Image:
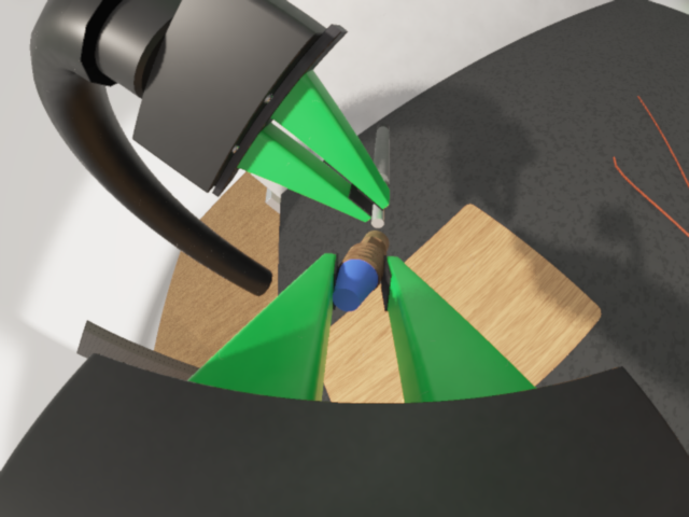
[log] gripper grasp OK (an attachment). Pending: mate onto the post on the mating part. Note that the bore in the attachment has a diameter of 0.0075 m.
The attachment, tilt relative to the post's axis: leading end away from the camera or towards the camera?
Away

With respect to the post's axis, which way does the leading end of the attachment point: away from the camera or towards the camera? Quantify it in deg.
18 degrees away

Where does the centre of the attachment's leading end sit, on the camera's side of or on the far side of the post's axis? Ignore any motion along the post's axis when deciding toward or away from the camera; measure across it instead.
Camera's side

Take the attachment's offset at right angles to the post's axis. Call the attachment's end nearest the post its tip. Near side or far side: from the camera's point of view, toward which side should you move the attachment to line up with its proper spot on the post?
Far side

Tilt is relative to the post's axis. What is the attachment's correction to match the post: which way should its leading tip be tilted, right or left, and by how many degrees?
Left, 10 degrees
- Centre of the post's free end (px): [377, 223]
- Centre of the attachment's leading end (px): [376, 242]
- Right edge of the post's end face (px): [383, 223]
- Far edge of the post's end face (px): [377, 227]
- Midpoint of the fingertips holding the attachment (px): [360, 271]
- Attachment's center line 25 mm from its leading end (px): [364, 265]
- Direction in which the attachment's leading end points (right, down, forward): [0.31, -0.45, 0.83]
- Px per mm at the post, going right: 1.8

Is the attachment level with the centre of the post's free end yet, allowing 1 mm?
No
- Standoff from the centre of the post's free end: 17 mm
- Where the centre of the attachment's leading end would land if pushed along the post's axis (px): [378, 221]
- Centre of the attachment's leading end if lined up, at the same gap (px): [376, 244]
